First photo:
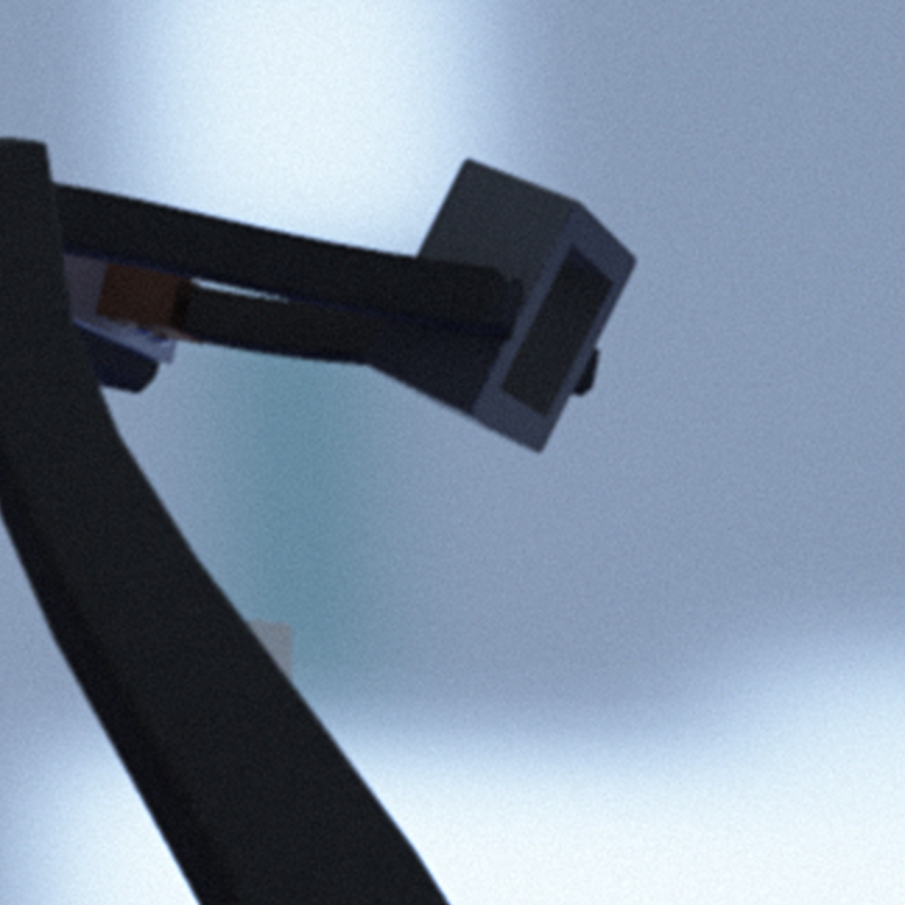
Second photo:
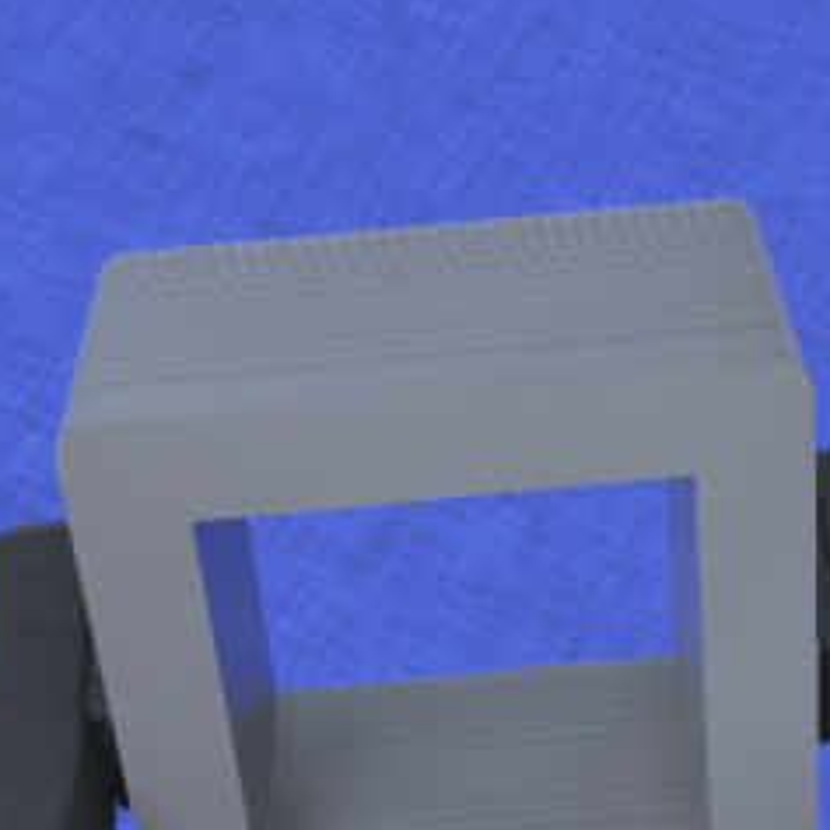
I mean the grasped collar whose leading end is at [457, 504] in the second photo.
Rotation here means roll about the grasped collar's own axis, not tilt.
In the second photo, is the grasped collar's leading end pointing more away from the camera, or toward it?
away

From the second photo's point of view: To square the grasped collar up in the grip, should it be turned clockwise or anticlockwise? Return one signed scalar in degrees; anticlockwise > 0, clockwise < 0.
0.0

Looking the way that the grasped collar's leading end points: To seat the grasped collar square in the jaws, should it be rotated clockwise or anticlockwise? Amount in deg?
0.0°
